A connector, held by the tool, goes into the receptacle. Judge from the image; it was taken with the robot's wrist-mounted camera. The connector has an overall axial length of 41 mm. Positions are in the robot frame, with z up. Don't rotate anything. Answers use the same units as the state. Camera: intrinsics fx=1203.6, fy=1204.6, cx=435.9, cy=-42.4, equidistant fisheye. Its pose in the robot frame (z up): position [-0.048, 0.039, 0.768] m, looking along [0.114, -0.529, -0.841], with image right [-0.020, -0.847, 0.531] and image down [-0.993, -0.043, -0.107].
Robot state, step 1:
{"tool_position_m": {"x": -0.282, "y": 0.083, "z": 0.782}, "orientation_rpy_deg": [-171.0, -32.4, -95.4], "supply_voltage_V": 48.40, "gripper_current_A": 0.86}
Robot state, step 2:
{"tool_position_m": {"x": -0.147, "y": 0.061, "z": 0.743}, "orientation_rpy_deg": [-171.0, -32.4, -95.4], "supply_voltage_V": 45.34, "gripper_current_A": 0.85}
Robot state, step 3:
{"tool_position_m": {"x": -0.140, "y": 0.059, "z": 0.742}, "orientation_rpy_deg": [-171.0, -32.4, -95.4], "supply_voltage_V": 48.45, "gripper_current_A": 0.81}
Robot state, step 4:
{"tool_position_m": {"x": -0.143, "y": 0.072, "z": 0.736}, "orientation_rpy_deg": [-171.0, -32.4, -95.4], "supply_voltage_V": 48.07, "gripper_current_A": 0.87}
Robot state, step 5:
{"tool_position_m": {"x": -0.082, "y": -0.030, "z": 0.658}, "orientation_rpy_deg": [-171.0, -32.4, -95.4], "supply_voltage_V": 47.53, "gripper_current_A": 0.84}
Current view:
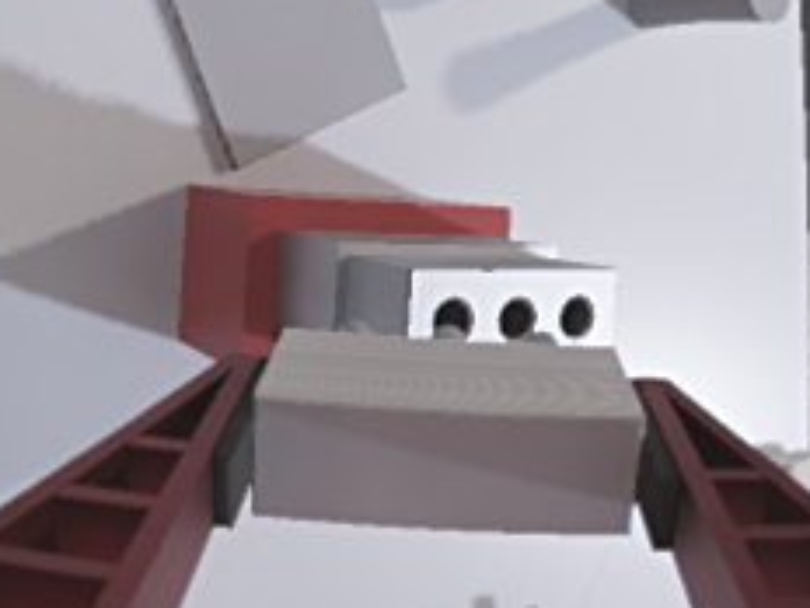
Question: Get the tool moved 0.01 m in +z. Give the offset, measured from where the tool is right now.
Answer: {"x": 0.000, "y": 0.000, "z": 0.010}

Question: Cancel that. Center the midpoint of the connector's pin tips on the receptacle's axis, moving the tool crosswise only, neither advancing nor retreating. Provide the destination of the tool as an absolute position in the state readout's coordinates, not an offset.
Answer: {"x": -0.086, "y": -0.058, "z": 0.658}

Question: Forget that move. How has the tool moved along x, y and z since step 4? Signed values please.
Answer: {"x": 0.061, "y": -0.102, "z": -0.078}
